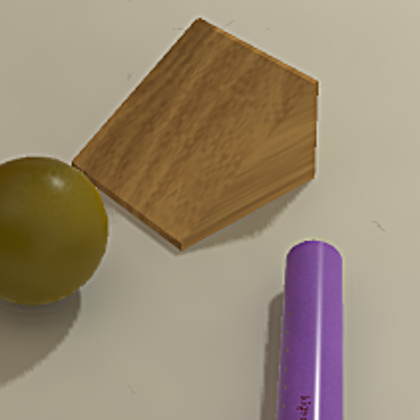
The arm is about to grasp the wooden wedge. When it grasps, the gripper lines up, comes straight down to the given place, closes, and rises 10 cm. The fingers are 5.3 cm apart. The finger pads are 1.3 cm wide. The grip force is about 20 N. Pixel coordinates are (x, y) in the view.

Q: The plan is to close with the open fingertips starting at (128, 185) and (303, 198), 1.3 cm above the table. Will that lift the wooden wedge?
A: No
